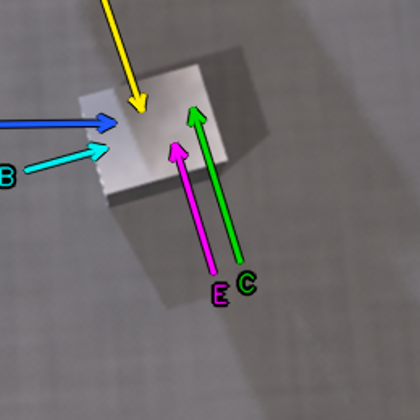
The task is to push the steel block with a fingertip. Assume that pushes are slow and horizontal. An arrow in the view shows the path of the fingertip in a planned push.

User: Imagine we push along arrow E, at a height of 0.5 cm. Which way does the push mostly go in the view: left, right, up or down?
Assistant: up

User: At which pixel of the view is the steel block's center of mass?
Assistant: (151, 138)

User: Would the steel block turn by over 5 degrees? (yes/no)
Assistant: yes
